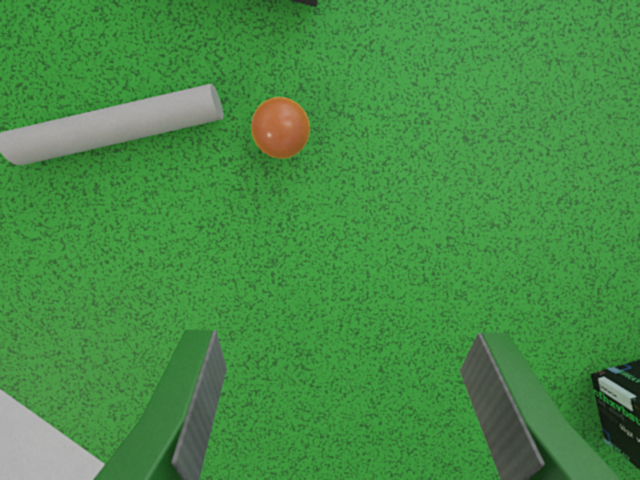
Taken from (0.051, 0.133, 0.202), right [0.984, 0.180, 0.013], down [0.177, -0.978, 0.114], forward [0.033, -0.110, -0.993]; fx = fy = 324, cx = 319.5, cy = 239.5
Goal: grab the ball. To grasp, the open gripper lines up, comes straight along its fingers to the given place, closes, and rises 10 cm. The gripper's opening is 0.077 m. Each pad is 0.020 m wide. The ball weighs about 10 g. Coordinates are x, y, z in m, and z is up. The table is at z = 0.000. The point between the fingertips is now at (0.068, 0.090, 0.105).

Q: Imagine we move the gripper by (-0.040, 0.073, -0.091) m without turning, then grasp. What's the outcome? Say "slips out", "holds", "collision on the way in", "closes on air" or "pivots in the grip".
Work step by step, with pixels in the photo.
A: Open fingertips: (217, 142) and (354, 145)
Their height above the table: 0.014 m
Way in: clear.
The fingers overlap it by 0.014 m from their tips.
Width at the pads: 0.030 m
Once gripped, the pads press on it about 15° from head-on.
Weight: about 10 g
Center of mass: (280, 128)
The pads can hold that.
Answer: holds
